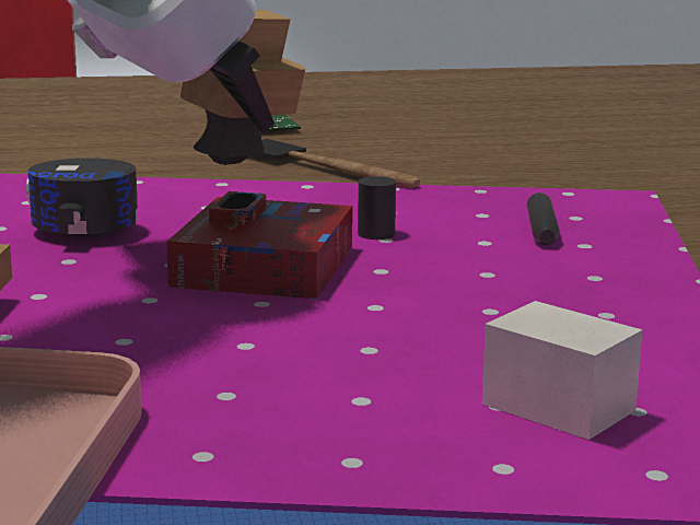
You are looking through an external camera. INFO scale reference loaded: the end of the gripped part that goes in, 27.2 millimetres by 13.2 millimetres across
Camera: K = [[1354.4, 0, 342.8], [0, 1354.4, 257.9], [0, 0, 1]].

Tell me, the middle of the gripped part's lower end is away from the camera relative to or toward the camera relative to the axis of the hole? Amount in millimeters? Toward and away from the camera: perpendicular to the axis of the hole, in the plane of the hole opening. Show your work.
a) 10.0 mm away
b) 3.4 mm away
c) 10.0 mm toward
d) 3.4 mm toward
Bottom at [226, 161], hole at [237, 200]
Gap along the axis ≈ 18.2 mm
Pushed straight in, it lands at [227, 195]
Its miss has a component of 5.2 px away from the camera
Scale that way ≈ 0.52 px/mm
Offset = 5.2 / 0.52 = 10.0 mm
Answer: a
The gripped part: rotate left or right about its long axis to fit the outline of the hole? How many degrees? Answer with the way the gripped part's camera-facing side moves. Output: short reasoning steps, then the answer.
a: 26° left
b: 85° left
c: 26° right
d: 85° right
Across its bottom, its midline runs from [221, 158] to [232, 164]
Matched to the hole, that would run from [219, 159] to [234, 163]
So it's rolled about 26° left
Answer: c
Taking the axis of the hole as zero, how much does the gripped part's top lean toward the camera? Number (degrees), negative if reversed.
3
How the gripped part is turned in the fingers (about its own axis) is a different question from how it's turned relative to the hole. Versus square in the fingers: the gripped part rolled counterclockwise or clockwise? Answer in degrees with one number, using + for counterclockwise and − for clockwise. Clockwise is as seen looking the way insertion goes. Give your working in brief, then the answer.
Across its bottom, its midline runs from [221, 158] to [232, 164]
Square in the fingers, that would run from [223, 158] to [230, 164]
So it's rolled about 17° counterclockwise
Answer: 17
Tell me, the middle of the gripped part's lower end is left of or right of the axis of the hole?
Left
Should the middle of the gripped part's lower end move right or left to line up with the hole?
Right
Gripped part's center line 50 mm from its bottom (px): [246, 67]
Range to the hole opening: 69.5 cm
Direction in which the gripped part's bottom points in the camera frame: [-0.23, 0.92, 0.33]
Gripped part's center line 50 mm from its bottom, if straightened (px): [225, 64]
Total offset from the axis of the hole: 11.4 mm
